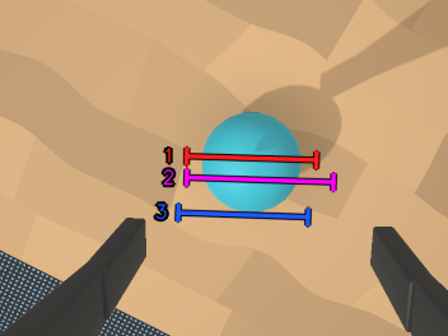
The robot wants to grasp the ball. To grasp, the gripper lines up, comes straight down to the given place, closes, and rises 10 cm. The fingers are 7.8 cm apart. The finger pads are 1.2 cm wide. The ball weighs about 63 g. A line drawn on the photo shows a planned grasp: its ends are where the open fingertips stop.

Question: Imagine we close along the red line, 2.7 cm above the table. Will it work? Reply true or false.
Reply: true
